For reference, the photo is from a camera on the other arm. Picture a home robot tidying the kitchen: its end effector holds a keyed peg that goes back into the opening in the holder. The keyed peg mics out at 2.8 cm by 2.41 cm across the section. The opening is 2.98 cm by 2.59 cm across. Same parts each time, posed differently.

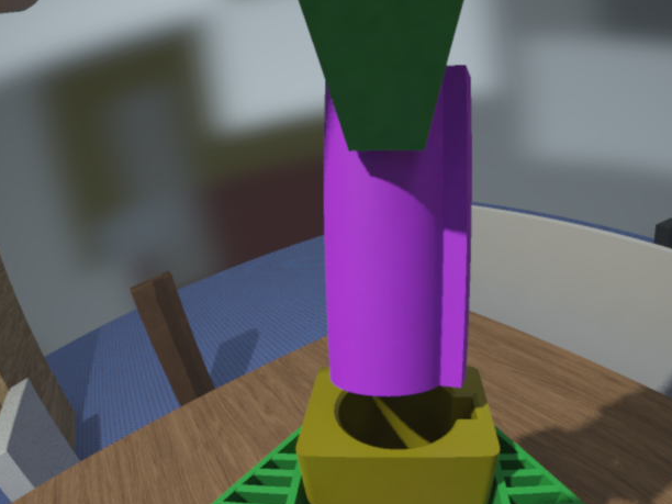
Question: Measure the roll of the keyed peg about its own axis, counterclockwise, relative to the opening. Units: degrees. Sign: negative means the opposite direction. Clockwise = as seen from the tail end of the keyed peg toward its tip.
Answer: -17

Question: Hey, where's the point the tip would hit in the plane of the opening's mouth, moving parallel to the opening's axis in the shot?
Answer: [388, 400]

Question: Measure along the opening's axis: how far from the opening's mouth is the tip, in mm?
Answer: 7 mm

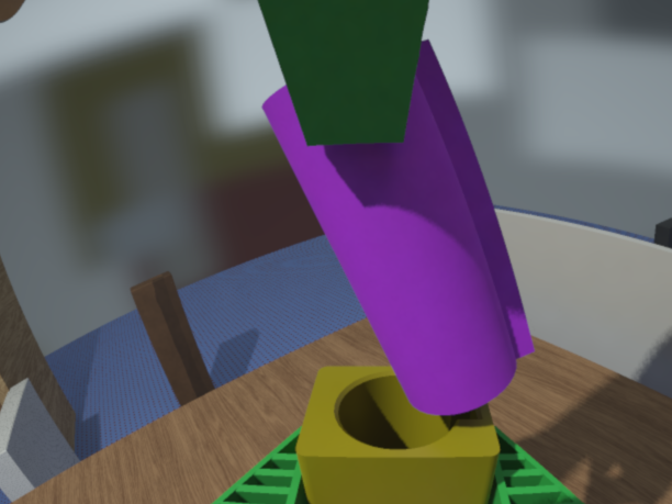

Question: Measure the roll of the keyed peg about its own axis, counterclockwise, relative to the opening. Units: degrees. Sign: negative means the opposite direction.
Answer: +9

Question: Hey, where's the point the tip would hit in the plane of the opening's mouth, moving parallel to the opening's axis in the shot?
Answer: [457, 402]

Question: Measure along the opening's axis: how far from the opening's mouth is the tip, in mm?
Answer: 7 mm

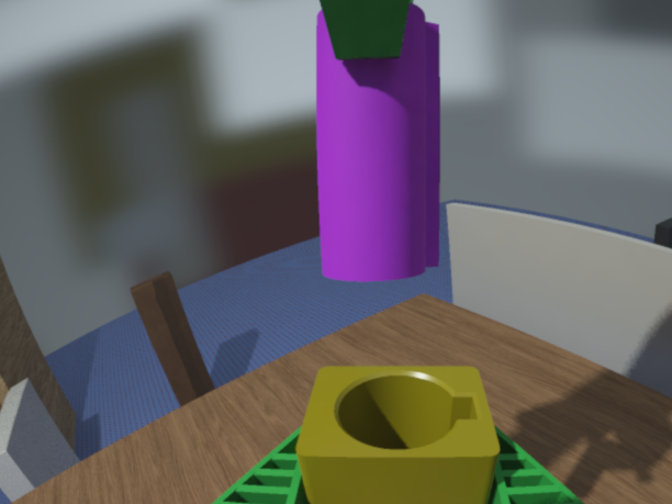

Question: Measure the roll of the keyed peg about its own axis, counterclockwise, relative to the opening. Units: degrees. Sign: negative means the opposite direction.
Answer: +27

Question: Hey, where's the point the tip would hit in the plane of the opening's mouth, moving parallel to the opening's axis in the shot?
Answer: [376, 353]

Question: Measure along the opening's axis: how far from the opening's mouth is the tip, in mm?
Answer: 23 mm

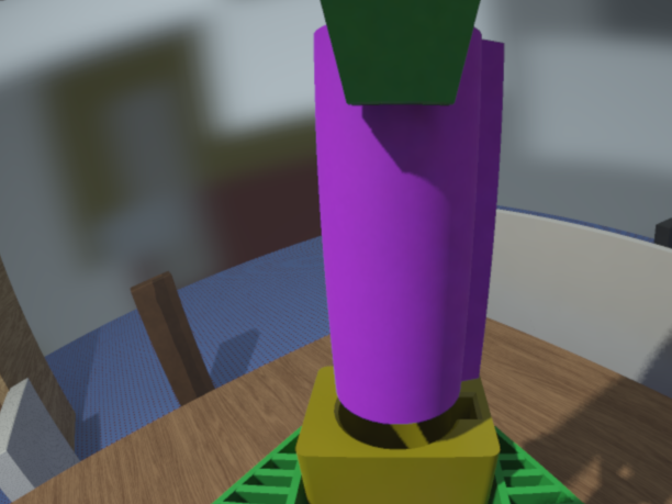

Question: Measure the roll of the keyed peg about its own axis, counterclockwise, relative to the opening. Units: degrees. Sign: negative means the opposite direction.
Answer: +18

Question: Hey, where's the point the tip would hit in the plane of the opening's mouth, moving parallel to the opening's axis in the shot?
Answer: [398, 418]

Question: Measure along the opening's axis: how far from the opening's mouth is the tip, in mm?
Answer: 9 mm

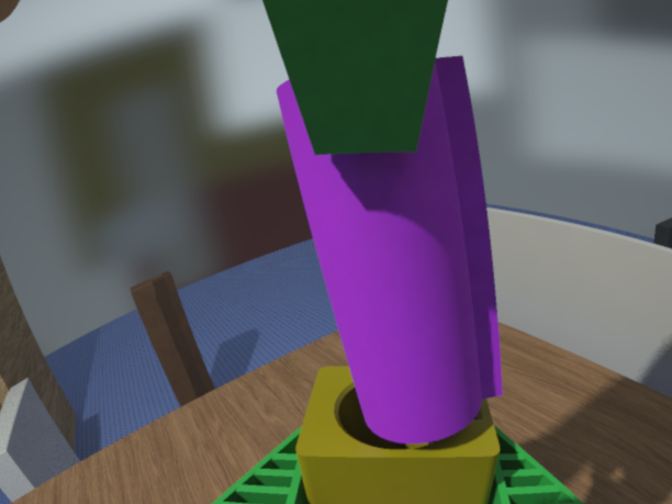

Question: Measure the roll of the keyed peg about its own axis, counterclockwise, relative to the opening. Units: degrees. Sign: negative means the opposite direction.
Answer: +6

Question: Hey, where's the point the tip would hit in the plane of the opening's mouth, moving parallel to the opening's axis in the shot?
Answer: [421, 416]

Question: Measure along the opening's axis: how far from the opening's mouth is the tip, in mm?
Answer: 4 mm

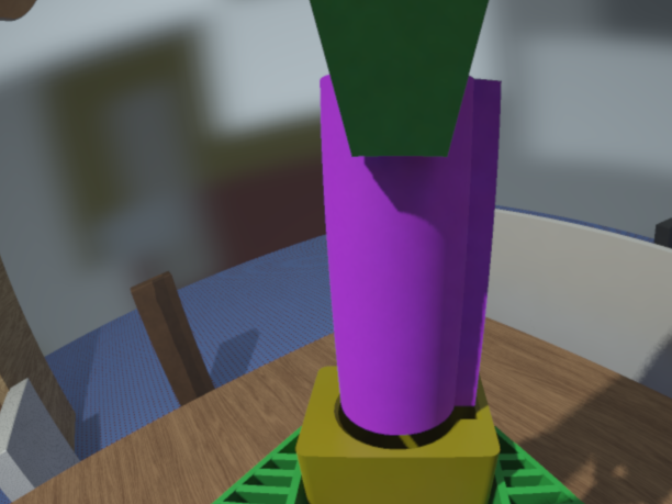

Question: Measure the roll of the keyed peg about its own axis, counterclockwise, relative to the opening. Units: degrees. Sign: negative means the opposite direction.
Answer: 0

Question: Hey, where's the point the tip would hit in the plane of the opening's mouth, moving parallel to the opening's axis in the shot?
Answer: [398, 405]

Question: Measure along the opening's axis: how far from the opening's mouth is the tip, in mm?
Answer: 2 mm

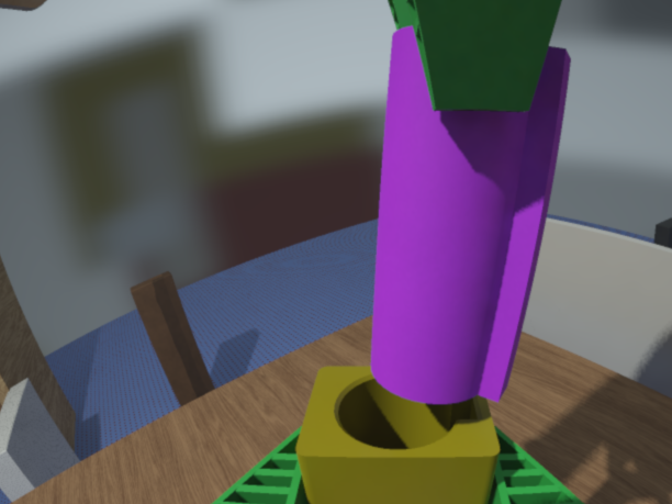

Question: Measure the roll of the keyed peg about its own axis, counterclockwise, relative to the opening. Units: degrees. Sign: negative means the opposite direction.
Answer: -29

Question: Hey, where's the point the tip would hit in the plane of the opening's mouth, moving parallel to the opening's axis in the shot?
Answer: [428, 402]

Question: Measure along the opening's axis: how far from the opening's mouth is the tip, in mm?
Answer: 9 mm

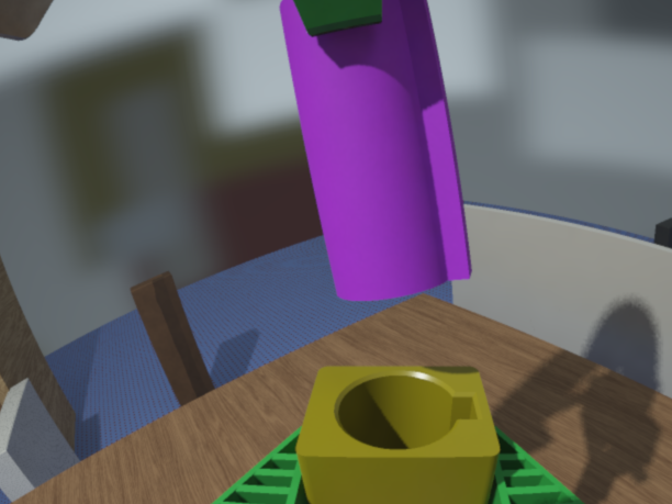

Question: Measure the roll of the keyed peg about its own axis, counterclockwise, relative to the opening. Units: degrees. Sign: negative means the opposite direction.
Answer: -13

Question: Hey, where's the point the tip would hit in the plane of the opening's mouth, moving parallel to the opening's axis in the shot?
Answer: [394, 378]

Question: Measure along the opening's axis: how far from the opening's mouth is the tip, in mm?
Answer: 24 mm
